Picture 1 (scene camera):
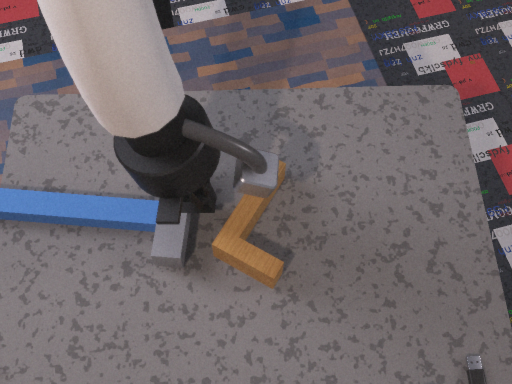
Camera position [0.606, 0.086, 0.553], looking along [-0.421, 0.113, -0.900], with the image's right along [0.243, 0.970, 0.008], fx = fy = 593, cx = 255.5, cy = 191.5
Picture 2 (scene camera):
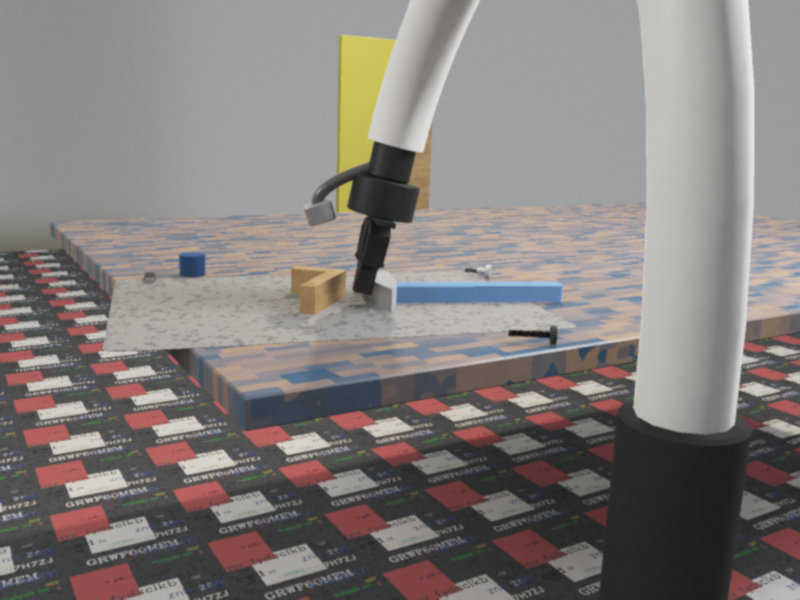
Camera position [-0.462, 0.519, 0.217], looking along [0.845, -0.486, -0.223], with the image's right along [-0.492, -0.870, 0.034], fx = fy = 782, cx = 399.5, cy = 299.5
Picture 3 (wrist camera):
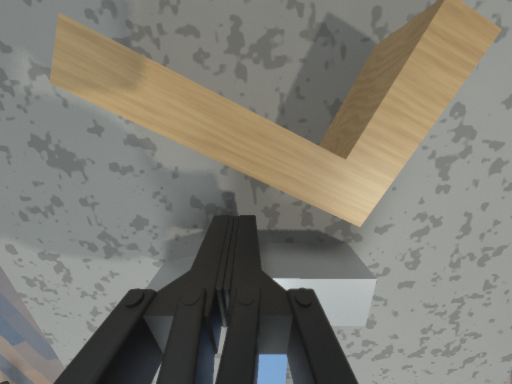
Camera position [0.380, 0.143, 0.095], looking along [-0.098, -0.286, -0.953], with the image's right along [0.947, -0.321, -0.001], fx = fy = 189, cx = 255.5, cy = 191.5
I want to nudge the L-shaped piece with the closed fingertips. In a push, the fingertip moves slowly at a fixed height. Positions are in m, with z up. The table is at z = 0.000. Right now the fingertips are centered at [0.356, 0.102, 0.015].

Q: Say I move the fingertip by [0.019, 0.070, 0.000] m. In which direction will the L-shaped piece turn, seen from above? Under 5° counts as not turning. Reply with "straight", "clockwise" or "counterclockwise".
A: clockwise
